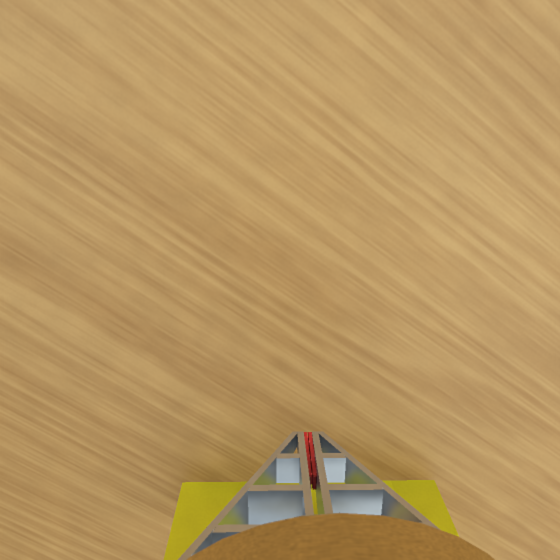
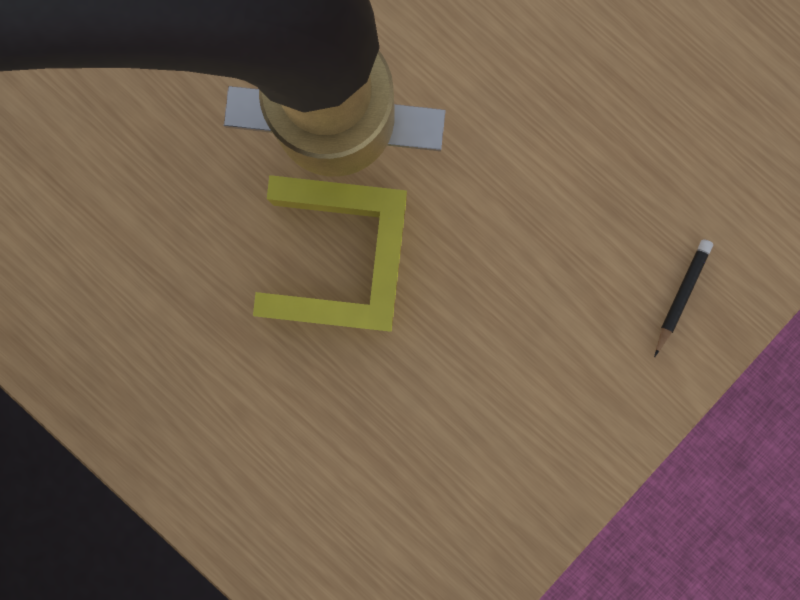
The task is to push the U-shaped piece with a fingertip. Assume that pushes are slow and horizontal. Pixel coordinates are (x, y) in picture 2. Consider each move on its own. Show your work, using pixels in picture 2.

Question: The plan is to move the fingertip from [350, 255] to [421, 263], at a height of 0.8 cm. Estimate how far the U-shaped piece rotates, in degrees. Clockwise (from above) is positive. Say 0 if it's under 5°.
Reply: Center of mass: [345, 256]
Looking along the push, its line passes 0.2 cm left of the center of mass.
That leaves almost no lever to turn it.
Answer: 0

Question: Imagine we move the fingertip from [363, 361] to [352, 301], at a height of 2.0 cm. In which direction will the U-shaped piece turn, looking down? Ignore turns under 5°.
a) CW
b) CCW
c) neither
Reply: Center of mass: [345, 256]
Looking along the push, its line passes 0.1 cm left of the center of mass.
That leaves almost no lever to turn it.
Answer: c

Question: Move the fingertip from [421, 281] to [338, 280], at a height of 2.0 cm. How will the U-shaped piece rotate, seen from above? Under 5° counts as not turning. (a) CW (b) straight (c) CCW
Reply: Center of mass: [345, 256]
Looking along the push, its line passes 1.6 cm left of the center of mass.
Pushing on the left turns it clockwise.
Answer: a

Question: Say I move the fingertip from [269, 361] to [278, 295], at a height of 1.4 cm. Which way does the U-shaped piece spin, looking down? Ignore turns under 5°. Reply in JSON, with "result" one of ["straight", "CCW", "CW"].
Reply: Center of mass: [345, 256]
Looking along the push, its line passes 4.1 cm left of the center of mass.
Pushing on the left turns it clockwise.
Answer: {"result": "CW"}

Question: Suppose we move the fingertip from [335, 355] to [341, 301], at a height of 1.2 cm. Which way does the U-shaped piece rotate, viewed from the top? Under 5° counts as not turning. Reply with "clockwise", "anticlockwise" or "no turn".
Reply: Center of mass: [345, 256]
The line of the push goes through the center of mass.
That leaves almost no lever to turn it.
Answer: no turn

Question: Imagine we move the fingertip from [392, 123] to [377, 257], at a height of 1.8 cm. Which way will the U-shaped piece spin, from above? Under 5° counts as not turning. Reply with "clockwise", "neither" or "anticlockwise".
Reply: Center of mass: [345, 256]
Looking along the push, its line passes 2.1 cm left of the center of mass.
Pushing on the left turns it clockwise.
Answer: clockwise

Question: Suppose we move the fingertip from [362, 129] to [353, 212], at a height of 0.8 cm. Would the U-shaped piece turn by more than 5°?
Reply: Center of mass: [345, 256]
Looking along the push, its line passes 0.1 cm left of the center of mass.
That leaves almost no lever to turn it.
Answer: No.

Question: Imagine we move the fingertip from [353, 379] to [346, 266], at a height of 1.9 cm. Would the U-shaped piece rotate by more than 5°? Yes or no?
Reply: Center of mass: [345, 256]
The line of the push goes through the center of mass.
That leaves almost no lever to turn it.
Answer: No
